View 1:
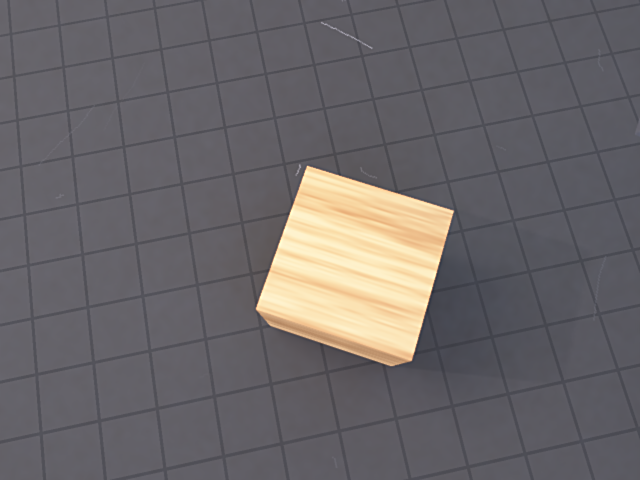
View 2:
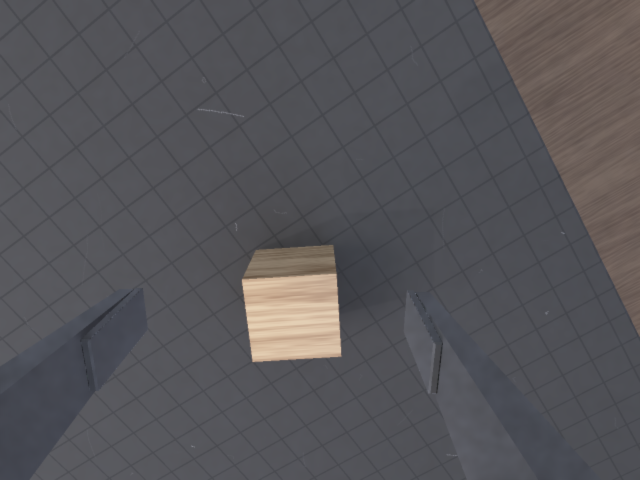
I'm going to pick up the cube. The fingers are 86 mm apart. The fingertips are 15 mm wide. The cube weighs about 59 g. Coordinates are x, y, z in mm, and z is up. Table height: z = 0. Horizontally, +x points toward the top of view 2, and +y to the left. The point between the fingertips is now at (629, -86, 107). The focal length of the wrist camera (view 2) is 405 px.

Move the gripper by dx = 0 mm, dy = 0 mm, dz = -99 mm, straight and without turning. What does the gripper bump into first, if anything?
Nothing

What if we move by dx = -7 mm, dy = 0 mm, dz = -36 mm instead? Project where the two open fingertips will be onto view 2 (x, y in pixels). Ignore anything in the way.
(182, 285) and (386, 287)

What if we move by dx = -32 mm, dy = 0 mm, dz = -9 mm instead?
(166, 374) and (394, 375)

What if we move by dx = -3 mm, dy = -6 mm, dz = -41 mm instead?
(198, 272) and (398, 274)

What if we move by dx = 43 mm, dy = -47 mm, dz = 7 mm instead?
(282, 181) and (582, 185)

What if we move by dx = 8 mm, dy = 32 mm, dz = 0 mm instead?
(46, 287) and (310, 289)

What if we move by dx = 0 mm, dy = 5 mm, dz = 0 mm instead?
(130, 308) and (389, 310)
